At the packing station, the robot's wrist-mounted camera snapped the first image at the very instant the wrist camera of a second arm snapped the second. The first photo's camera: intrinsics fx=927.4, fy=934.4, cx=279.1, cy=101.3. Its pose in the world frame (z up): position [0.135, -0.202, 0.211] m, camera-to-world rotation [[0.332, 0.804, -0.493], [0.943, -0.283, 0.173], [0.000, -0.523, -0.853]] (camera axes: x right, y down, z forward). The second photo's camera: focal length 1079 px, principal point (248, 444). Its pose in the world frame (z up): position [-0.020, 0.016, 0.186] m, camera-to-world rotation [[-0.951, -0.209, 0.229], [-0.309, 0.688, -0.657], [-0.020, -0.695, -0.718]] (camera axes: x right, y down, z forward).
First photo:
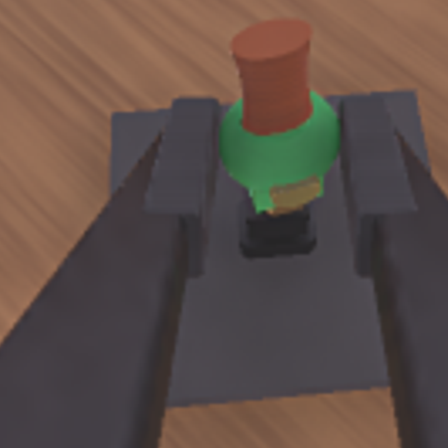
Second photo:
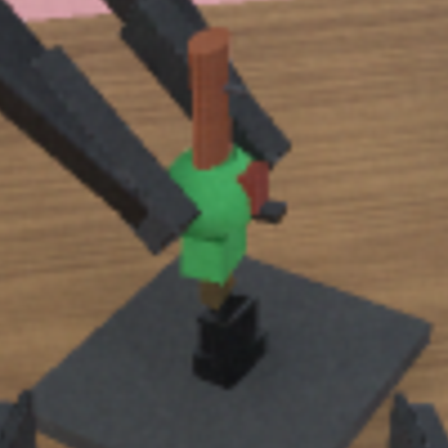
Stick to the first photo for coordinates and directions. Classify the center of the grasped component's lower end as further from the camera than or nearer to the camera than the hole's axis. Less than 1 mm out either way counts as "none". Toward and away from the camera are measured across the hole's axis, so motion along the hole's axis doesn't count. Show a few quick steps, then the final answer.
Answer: The first photo: tip at (284, 202), hole at (276, 200)
The second photo: tip at (215, 297), hole at (227, 306)
Let g be the gap along the axis, d the offset away from the first photo's camera, and s the offset to the right in the first photo
s ≈ 1.8 mm
In the first photo it looks -0.5 mm out along the axis: 0.43 g + 0.9 d - 0.01 s = -0.5
In the second photo it looks 2.2 mm out along the axis: 0.78 g - 0.4 d - 0.48 s = 2.2
Solving: g = 2.9 mm, d = -1.9 mm
Answer: Nearer
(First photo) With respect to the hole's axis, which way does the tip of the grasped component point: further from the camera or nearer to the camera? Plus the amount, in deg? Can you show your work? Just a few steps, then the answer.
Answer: If it were straight, the grasped component would be seen about 25° from end-on
It's seen about 25° from end-on
Its upper end leans 25 - 25 = 0°
Answer: 0°
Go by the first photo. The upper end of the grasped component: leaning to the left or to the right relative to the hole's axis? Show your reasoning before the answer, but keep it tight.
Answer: Tip at (284, 202)
50 mm back along its center line: (274, 78)
If it were straight, that would be at (286, 76)
The difference has a component of 11.6 px to the left
At about 5.8 px/mm, that's 11.6 / 5.8 = 2.0 mm
Its upper end leans asin(2.0 / 50) = 2° that way, so its tip points to the right
Answer: Left
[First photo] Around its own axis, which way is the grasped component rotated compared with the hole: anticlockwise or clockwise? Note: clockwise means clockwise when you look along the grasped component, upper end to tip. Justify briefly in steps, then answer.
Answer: Across its tip, its midline runs from (263, 208) to (305, 196)
Matched to the hole, that would run from (262, 204) to (306, 200)
So it's rolled about 10° anticlockwise
Answer: Anticlockwise
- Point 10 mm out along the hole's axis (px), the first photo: (276, 179)
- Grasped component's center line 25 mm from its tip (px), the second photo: (213, 204)
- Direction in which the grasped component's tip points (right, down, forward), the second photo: [0.00, 0.72, 0.69]
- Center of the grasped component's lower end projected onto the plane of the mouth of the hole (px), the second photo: (216, 306)
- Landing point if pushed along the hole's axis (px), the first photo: (284, 208)
